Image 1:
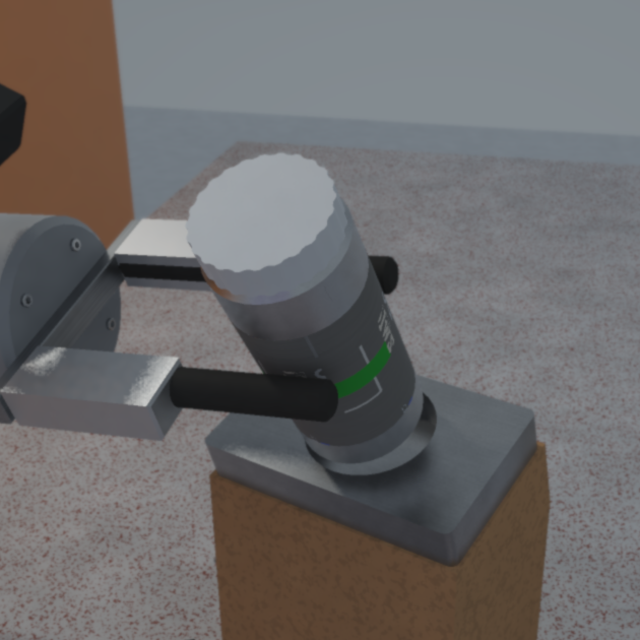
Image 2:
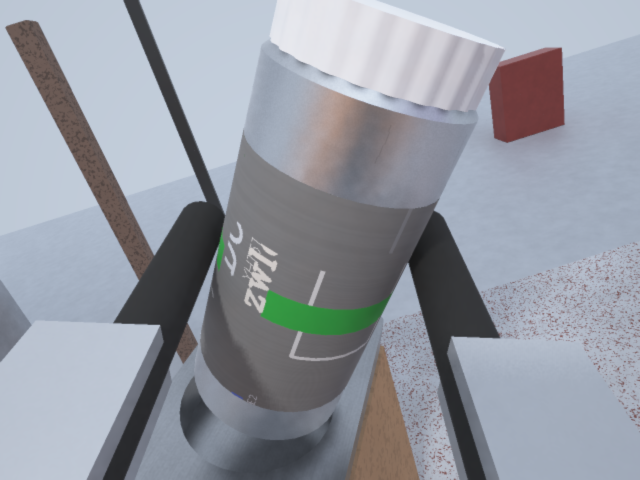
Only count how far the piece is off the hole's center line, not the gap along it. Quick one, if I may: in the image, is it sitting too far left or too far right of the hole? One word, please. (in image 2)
right
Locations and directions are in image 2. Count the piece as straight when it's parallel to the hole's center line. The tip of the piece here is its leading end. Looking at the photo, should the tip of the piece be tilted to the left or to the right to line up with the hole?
To the right.
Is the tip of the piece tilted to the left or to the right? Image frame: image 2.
The tip is tilted to the left.
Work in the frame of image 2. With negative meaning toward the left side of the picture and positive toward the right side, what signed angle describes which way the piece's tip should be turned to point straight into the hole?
+14°
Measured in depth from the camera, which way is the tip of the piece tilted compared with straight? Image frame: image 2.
Away from the camera
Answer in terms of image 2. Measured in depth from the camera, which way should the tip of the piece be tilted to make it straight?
Toward the camera
